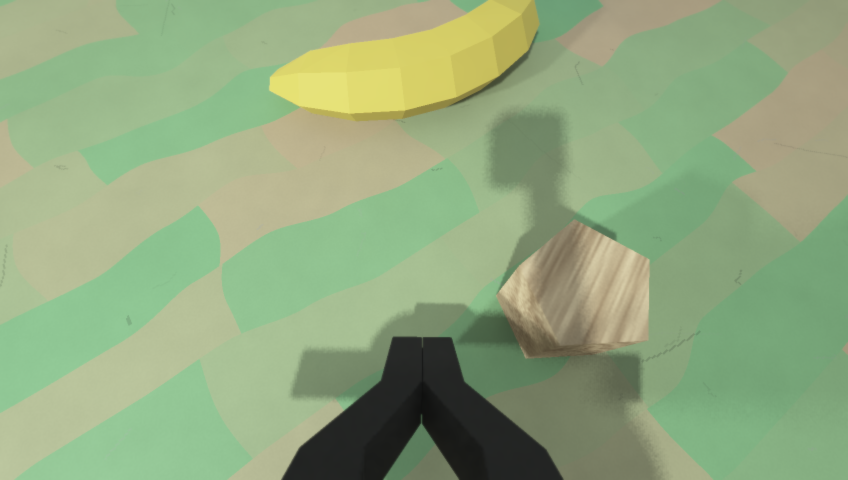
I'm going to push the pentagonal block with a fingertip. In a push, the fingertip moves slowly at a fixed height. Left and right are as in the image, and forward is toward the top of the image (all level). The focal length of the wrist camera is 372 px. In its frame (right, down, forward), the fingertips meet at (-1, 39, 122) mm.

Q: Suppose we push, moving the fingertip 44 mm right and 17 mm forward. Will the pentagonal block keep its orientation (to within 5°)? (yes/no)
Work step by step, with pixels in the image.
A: The push goes from (421, 357) to (546, 306).
In the image, it goes mostly right.
The center of mass is at (567, 298).
The push's line passes through the center of mass.
Pushing right, through the center of mass, slides it with almost no turn.
Answer: yes
